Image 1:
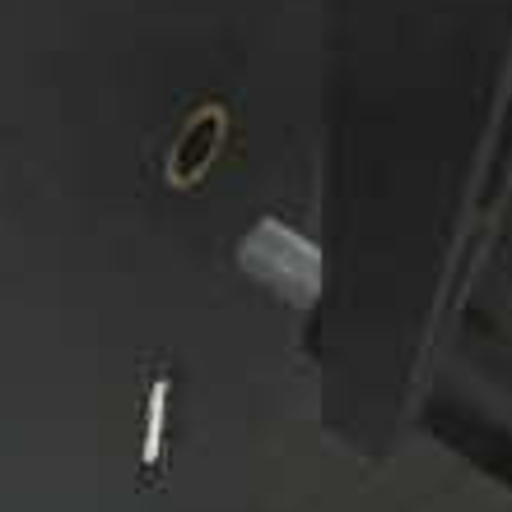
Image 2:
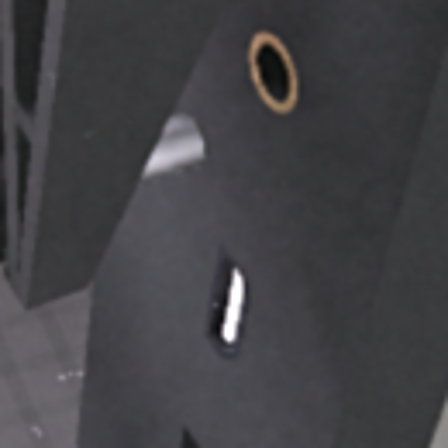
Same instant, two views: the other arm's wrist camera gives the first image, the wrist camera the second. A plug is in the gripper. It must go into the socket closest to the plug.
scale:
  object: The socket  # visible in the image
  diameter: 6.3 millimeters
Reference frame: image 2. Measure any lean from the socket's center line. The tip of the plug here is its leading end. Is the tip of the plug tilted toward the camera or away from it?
toward
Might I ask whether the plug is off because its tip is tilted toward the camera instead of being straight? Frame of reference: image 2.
Yes
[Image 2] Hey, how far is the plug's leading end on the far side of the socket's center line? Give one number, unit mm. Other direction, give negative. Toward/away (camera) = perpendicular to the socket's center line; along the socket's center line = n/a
5.2
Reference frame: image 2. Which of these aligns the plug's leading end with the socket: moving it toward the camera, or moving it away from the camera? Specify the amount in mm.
toward, 5.2 mm
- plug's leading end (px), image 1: (249, 240)
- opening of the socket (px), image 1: (196, 146)
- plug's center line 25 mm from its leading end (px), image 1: (468, 383)
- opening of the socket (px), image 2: (273, 72)
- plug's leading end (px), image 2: (197, 137)
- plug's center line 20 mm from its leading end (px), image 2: (16, 198)
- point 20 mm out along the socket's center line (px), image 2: (95, 135)
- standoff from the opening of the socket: 7.5 mm
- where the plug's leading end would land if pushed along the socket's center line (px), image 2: (261, 114)
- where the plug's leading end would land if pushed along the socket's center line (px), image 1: (185, 203)
